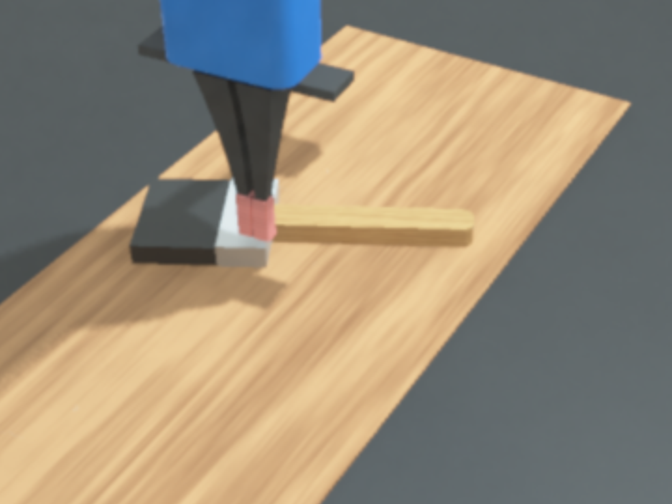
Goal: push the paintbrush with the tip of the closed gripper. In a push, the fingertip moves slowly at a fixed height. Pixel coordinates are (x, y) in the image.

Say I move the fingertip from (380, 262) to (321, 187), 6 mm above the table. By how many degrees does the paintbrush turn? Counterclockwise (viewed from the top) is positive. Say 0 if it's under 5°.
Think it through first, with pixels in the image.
In the image, it goes mostly up.
The center of mass is at (264, 222).
The push's line passes right of the center of mass.
Pushing up, right of the center of mass, turns it counterclockwise.
Answer: 34
